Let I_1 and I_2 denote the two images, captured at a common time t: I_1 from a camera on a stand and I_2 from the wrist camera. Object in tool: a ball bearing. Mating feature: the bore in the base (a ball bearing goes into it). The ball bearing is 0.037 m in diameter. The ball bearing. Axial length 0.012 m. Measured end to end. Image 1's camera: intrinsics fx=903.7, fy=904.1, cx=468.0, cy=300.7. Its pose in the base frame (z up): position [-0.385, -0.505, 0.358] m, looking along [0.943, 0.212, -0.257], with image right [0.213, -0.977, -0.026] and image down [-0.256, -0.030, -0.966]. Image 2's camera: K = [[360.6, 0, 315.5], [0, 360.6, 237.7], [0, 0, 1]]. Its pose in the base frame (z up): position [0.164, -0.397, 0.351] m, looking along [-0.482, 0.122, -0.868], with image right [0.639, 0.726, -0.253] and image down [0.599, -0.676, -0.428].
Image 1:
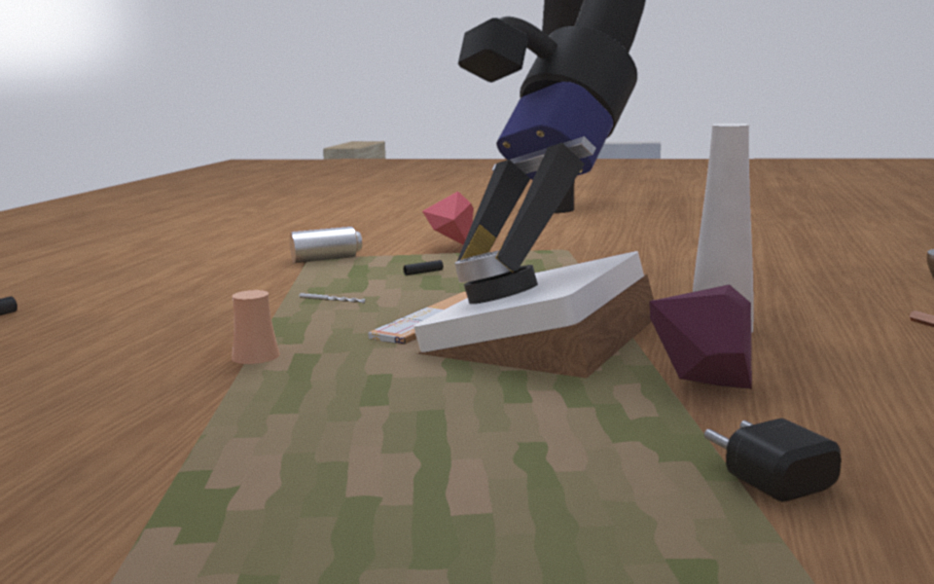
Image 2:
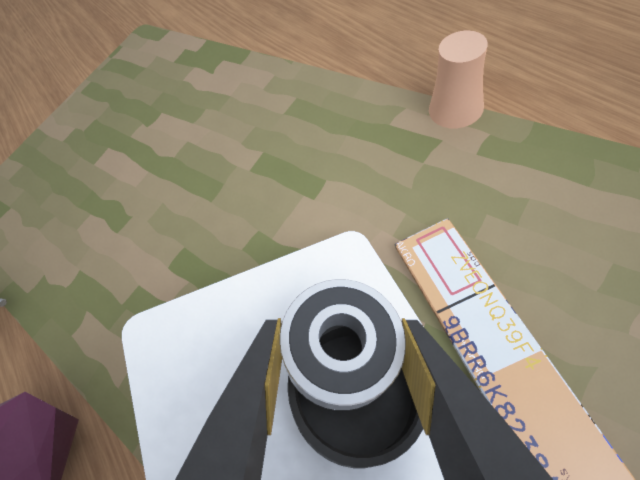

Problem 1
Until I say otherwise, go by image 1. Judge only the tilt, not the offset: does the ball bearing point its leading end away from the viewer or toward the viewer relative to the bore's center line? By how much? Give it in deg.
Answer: 1° toward
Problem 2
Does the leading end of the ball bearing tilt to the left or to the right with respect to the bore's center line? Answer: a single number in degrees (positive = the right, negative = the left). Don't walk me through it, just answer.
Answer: -2
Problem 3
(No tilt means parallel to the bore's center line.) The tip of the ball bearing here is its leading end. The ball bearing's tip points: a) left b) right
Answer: a
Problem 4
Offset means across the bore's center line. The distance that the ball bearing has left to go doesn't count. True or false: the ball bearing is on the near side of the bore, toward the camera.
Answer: True
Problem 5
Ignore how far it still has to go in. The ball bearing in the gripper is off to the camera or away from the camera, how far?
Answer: To the camera, 10.7 mm.
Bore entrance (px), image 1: [498, 275]
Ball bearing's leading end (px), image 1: [489, 274]
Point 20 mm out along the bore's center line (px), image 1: [489, 243]
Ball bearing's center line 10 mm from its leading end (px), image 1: [484, 258]
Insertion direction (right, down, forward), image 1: [0.27, 0.95, 0.12]
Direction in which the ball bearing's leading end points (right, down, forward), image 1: [0.24, 0.96, 0.10]
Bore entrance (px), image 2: [358, 383]
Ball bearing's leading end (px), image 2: [340, 346]
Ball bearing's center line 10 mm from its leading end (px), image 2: [342, 338]
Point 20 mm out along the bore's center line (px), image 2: [365, 367]
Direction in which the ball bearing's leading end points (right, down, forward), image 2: [0.00, 0.52, 0.86]
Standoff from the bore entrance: 2.9 mm
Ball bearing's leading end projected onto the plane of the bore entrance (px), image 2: [339, 349]
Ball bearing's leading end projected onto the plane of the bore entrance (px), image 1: [490, 279]
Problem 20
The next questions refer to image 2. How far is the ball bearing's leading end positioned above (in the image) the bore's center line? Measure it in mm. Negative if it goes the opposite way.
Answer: 10.6
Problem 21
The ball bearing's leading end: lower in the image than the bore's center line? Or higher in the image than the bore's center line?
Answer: Higher
